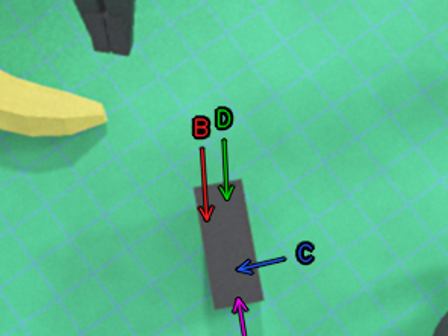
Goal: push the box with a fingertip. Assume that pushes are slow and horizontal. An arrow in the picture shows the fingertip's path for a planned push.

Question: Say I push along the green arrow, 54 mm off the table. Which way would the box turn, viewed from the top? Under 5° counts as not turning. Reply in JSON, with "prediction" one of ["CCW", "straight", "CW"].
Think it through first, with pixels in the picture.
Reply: The push goes from (224, 140) to (226, 198).
In the picture, it goes mostly down.
The center of mass is at (229, 249). Projected to the push's height, it's at (228, 244).
The push's line passes through the center of mass.
Pushing down, through the center of mass, slides it with almost no turn.
Answer: {"prediction": "straight"}
